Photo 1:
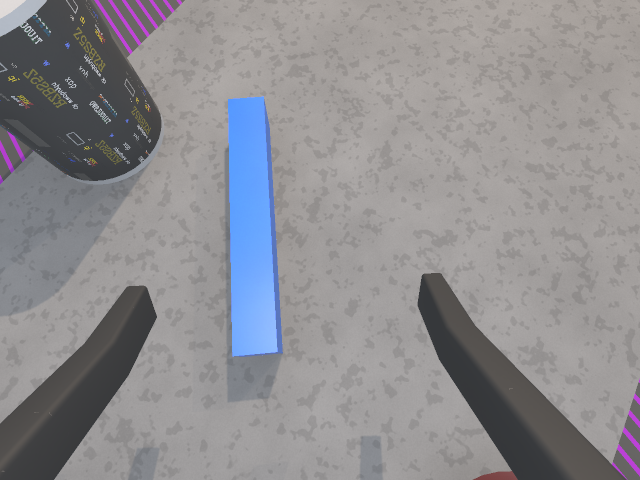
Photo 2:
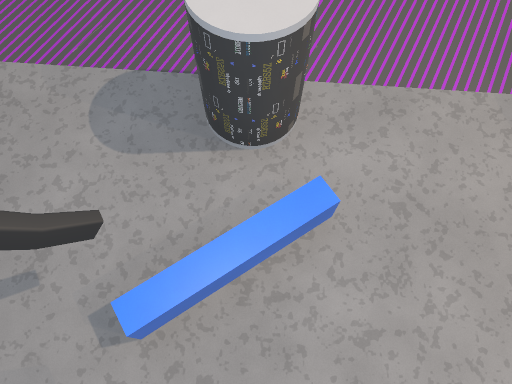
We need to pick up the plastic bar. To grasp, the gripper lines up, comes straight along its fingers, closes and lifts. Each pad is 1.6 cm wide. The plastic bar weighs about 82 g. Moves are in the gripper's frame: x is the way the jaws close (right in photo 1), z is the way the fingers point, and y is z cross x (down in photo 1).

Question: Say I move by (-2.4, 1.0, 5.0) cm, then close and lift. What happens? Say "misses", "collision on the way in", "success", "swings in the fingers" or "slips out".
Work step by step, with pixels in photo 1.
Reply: Open fingertips: (144, 252) and (342, 244)
Their height above the table: 3.7 cm
Way in: clear.
Between the pads: nothing. They close 0.2 cm to the side of it.
Answer: misses

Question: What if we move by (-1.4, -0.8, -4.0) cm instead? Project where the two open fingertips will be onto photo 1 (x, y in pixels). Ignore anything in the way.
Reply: (35, 384) and (412, 365)

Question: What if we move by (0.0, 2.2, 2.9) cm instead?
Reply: (186, 296) and (396, 287)
